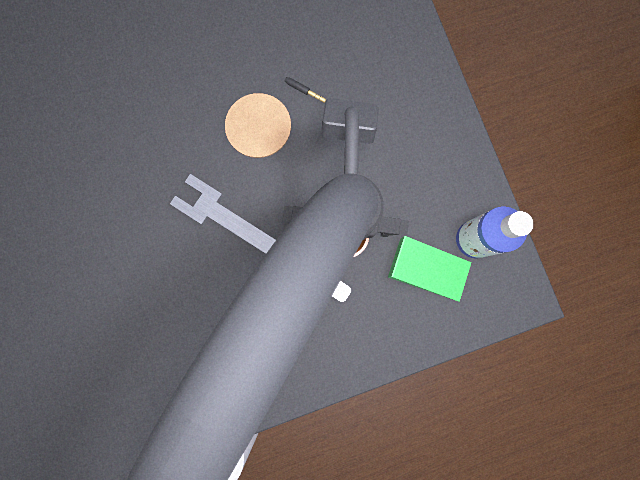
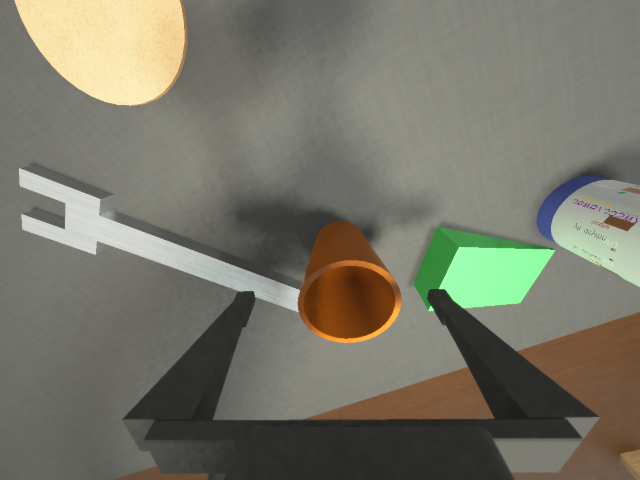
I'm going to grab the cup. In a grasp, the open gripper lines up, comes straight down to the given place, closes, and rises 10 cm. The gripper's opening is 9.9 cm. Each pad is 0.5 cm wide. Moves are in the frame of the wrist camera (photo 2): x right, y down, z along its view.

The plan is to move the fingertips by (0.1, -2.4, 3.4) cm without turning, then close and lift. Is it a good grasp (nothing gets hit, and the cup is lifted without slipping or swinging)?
Yes

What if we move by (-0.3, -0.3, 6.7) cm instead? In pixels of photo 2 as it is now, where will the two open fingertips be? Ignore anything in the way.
(272, 274) and (389, 273)

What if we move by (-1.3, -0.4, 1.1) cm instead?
(239, 285) and (399, 283)

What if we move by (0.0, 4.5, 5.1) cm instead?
(272, 338) and (399, 337)

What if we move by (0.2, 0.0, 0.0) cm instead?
(259, 296) and (431, 294)
